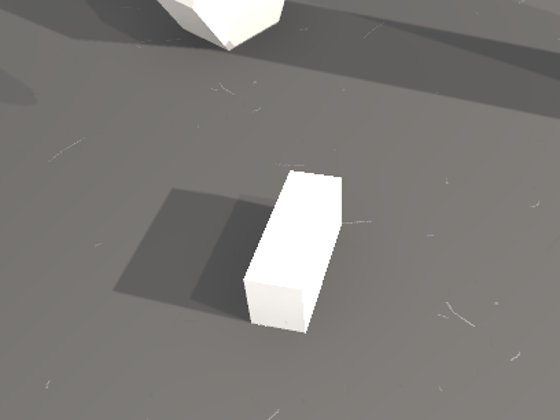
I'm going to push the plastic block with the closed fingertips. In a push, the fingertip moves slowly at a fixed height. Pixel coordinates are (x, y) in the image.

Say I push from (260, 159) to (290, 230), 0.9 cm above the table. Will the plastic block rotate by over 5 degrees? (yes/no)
yes
